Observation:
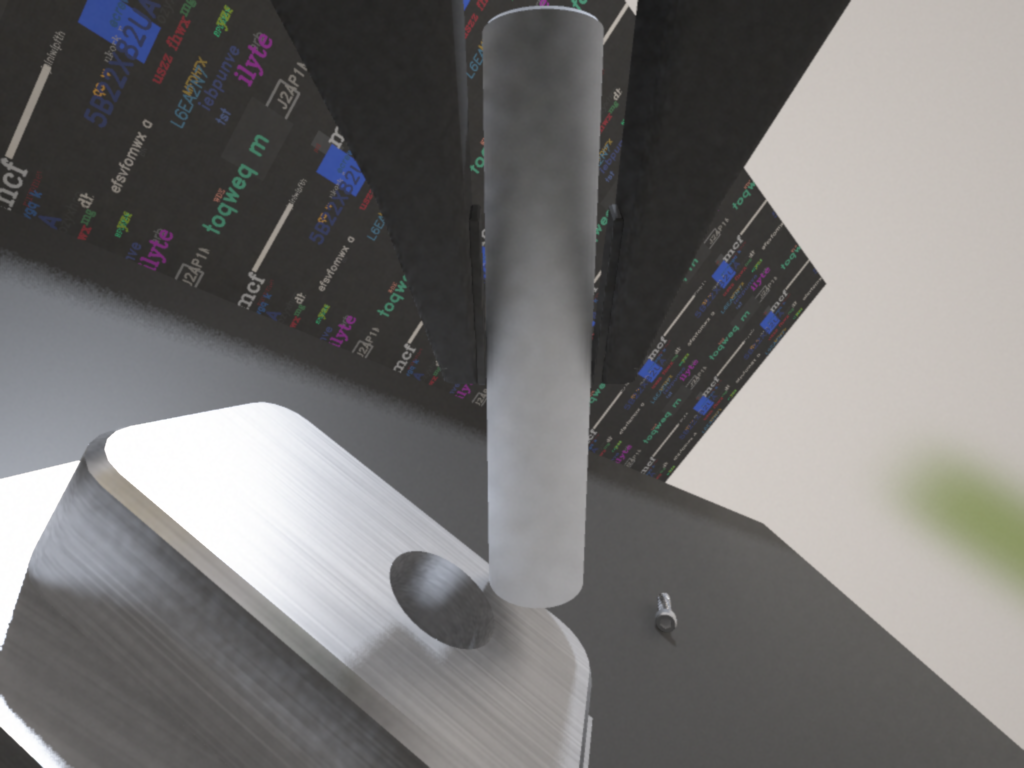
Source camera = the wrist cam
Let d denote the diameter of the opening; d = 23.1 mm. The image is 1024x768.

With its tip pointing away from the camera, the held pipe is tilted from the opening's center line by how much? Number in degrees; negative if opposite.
+14
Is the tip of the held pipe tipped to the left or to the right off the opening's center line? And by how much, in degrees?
Right, 32°
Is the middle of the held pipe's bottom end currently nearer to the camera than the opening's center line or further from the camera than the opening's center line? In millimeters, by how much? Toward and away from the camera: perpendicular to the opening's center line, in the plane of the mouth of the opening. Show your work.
Tip at x=535, y=577, opening at x=443, y=596
Gap along the axis ≈ 6.6 mm
Pushed straight in, it lands at x=518, y=600
Its miss has a component of 45.8 px further from the camera
Scale that way ≈ 2.68 px/mm
Offset = 45.8 / 2.68 = 17.1 mm
Answer: Further, 17.1 mm
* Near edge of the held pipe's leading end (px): x=523, y=606
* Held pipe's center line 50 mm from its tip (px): x=538, y=343
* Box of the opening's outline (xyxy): [389, 551, 494, 649]
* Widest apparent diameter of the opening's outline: 125 px
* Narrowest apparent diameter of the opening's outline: 71 px
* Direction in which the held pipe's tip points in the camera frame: [0.00, 0.97, 0.25]
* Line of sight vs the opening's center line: 57°
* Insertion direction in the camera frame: [-0.56, 0.80, 0.20]
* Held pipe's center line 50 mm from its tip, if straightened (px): x=684, y=388
